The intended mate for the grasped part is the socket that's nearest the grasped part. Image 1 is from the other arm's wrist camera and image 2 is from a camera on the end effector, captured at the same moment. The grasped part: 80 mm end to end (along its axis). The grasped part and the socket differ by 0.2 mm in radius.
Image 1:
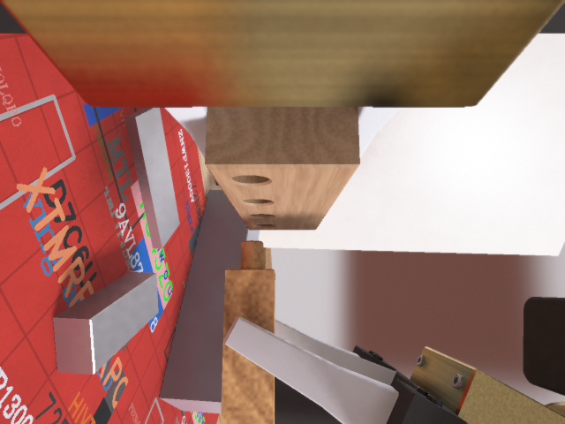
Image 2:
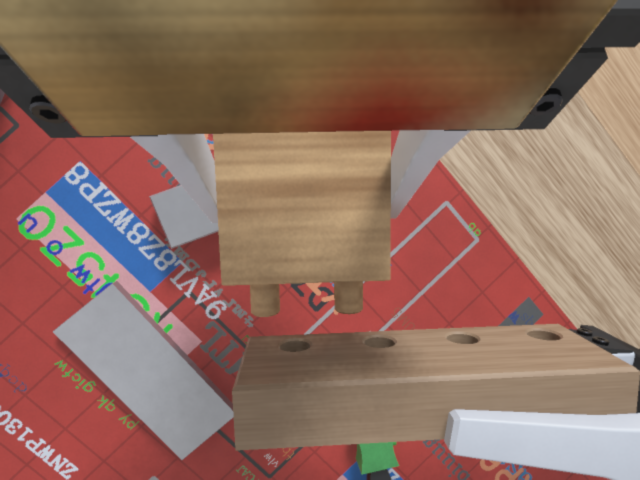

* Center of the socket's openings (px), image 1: x=263, y=221
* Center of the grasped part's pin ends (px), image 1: x=254, y=244
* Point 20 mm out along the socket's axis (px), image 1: x=263, y=272
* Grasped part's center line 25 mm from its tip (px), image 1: x=253, y=306
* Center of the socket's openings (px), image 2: x=337, y=342
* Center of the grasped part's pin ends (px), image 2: x=307, y=311
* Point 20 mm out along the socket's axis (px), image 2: x=336, y=275
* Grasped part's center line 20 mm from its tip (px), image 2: x=305, y=244
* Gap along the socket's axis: 8 mm
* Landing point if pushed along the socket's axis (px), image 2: x=308, y=338
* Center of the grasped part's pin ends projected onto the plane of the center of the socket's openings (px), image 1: x=254, y=224
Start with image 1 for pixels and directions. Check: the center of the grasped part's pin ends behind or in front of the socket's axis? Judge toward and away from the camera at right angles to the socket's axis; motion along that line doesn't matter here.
Behind
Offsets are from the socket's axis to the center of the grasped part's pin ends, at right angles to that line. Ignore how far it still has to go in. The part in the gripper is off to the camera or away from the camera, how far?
Away from the camera, 9 mm.
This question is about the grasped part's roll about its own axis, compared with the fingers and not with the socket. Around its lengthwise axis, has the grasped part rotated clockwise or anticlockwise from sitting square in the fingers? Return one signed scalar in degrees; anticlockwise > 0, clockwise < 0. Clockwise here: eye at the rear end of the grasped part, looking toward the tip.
0
